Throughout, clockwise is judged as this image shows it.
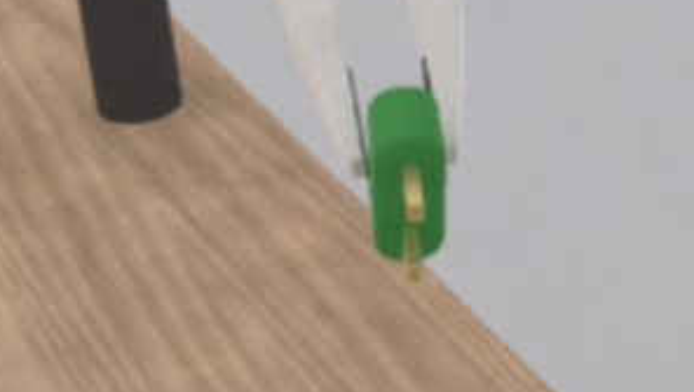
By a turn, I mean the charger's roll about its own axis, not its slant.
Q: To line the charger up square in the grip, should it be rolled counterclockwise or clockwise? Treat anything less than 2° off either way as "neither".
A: Counterclockwise
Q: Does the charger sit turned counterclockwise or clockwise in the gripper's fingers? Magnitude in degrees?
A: Clockwise, 4.7°
